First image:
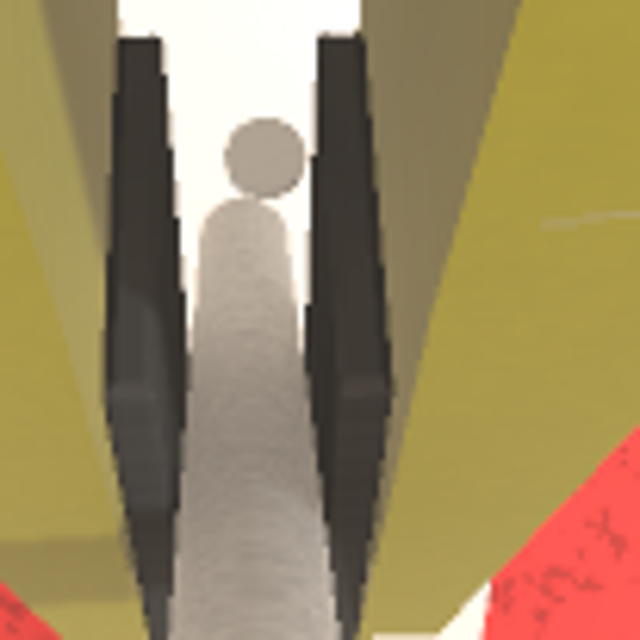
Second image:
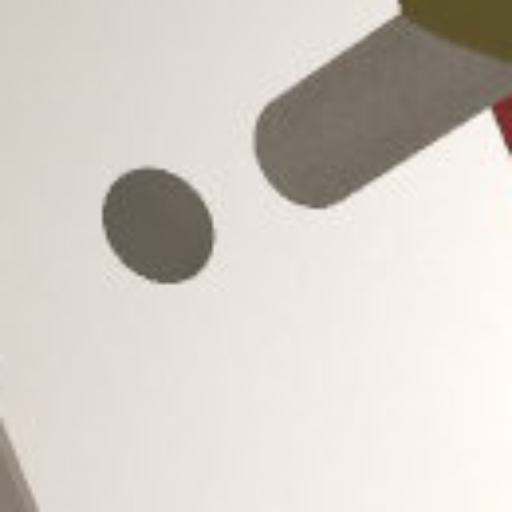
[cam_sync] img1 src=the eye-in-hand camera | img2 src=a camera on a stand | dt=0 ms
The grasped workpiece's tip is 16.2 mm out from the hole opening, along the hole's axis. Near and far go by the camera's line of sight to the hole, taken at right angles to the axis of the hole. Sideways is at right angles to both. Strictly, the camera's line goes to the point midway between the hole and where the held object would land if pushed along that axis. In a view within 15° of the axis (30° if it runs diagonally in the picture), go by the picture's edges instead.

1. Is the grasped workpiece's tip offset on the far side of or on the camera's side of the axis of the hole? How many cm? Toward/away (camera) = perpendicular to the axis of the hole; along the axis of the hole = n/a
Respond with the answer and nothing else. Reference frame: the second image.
0.2 cm to the camera's side
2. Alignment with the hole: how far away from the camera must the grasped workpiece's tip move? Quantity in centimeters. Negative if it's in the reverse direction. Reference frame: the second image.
0.2
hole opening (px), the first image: (265, 159)
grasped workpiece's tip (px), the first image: (243, 239)
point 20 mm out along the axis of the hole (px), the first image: (271, 220)
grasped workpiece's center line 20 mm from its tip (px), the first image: (246, 353)
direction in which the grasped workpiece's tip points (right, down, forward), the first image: [-0.03, -0.41, 0.91]
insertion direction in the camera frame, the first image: [-0.03, -0.36, 0.93]
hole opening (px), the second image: (158, 225)
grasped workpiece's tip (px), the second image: (304, 152)
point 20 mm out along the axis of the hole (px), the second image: (350, 72)
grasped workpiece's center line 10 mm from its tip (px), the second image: (414, 80)
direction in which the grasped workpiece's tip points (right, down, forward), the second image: [-0.55, 0.26, 0.79]
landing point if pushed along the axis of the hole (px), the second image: (150, 273)
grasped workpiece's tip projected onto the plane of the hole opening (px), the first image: (242, 186)
